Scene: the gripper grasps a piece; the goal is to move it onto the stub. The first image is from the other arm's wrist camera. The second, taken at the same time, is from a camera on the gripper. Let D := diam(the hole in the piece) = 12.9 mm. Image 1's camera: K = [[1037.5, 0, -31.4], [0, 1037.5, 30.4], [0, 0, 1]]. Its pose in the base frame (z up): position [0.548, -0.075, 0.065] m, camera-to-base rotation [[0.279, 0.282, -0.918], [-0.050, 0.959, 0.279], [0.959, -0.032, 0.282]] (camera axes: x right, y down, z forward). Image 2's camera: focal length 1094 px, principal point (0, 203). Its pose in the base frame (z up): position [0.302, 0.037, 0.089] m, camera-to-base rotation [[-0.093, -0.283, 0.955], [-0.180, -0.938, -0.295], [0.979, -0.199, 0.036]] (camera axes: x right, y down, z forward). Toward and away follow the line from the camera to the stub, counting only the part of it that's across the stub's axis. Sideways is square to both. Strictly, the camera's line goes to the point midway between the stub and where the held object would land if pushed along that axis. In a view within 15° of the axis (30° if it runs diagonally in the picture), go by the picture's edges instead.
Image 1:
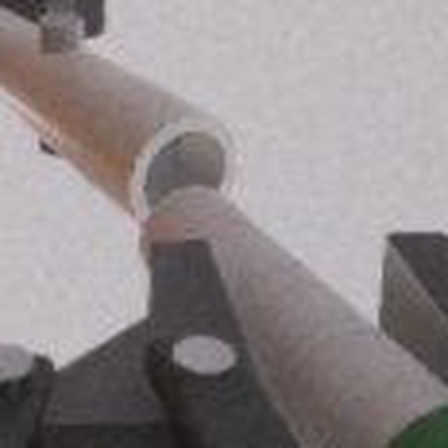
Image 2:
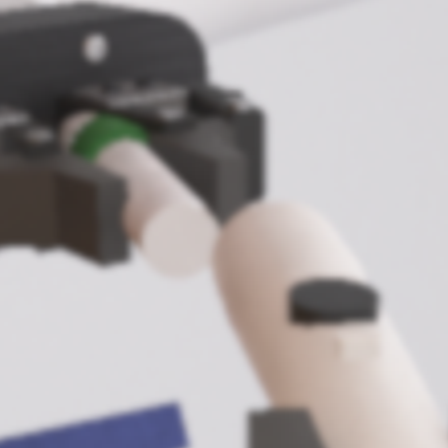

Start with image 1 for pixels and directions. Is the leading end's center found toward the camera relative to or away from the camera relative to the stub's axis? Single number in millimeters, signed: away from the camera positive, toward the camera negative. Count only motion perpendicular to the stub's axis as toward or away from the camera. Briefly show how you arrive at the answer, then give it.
Image 1: leading end at (185, 176), stub at (188, 235)
Image 2: leading end at (274, 260), stub at (181, 241)
Let g be the gap along the axis, d the offset away from image 1's camera, and s the offset downward in image 1
s ≈ -4.9 mm
In image 1 it looks 5.4 mm out along the axis: 0.63 g - 0.77 d - 0.02 s = 5.4
In image 2 it looks 8.2 mm across the axis (right is positive): 0.97 d - 0.23 s = 8.2
Solving: g = 17.3 mm, d = 7.3 mm
So: 7.3
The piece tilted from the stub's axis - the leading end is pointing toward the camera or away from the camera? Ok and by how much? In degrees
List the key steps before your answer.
Leading end at (185, 176)
50 mm back along its center line: (13, 57)
If it were straight, that would be at (52, 58)
The difference has a component of 30.5 px toward the camera
At about 5.17 px/mm, that's 30.5 / 5.17 = 5.9 mm
Its back end leans asin(5.9 / 50) = 7° that way, so its leading end points away from the camera
So: Away, 7 deg
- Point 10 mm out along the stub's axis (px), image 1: (149, 196)
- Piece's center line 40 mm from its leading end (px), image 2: (351, 406)
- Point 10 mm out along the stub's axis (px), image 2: (199, 263)
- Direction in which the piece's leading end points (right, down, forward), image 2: [0.04, -0.32, 0.95]
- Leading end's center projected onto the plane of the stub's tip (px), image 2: (236, 222)
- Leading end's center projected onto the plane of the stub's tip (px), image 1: (255, 238)
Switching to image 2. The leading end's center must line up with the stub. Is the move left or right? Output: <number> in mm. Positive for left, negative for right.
8.3
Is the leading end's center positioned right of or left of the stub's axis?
Right
